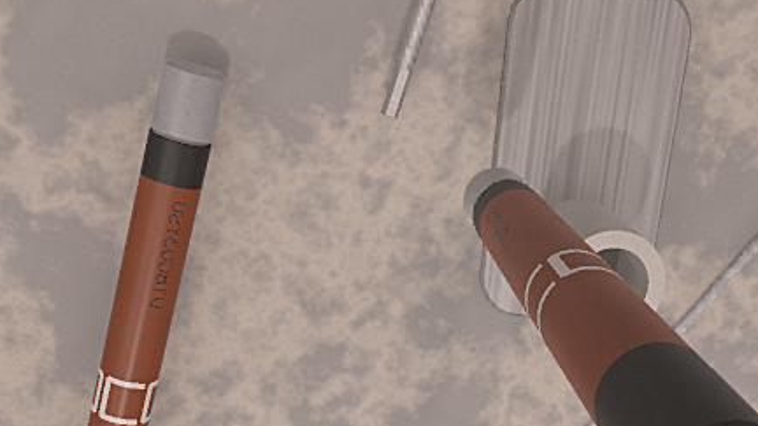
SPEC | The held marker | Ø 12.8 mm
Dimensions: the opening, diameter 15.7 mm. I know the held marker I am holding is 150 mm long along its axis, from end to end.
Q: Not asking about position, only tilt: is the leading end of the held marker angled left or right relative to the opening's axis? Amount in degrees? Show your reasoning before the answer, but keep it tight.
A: Leading end at [495, 199]
50 mm back along its center line: [545, 262]
If it were straight, that would be at [548, 266]
The difference has a component of 3.0 px left
At about 6.49 px/mm, that's 3.0 / 6.49 = 0.5 mm
Its back end leans asin(0.5 / 50) = 1° that way, so its leading end points right
Answer: Right, 1°
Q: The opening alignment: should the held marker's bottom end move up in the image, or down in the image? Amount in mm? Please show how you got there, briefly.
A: Leading end at [495, 199], opening at [611, 285]
Gap along the axis ≈ 0.8 mm
Pushed straight in, it lands at [494, 198]
Its miss has a component of 90.7 px up in the image
Scale that way ≈ 4.92 px/mm
Offset = 90.7 / 4.92 = 18.4 mm
Answer: Down, 18.4 mm
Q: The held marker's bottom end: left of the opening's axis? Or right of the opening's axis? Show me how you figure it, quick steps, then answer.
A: Leading end at [495, 199], opening at [611, 285]
Gap along the axis ≈ 0.8 mm
Pushed straight in, it lands at [494, 198]
Its miss has a component of 119.1 px left
Scale that way ≈ 4.92 px/mm
Offset = 119.1 / 4.92 = 24.2 mm
Answer: Left
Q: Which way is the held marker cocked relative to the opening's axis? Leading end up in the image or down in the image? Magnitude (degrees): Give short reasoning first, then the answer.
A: Leading end at [495, 199]
50 mm back along its center line: [545, 262]
If it were straight, that would be at [548, 266]
The difference has a component of 3.8 px up in the image
At about 6.43 px/mm, that's 3.8 / 6.43 = 0.6 mm
Its back end leans asin(0.6 / 50) = 1° that way, so its leading end points down in the image
Answer: Down, 1°
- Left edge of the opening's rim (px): [573, 287]
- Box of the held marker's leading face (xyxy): [467, 171, 522, 227]
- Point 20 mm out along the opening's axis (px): [639, 314]
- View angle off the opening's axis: 22°
